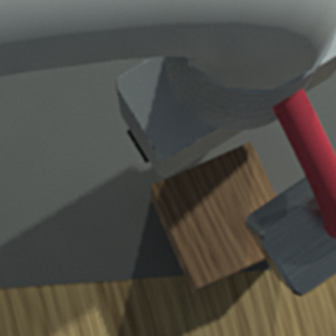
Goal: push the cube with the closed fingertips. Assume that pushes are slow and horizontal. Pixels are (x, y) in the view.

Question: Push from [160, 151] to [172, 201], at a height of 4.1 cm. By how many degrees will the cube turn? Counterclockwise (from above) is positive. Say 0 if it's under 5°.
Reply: 16
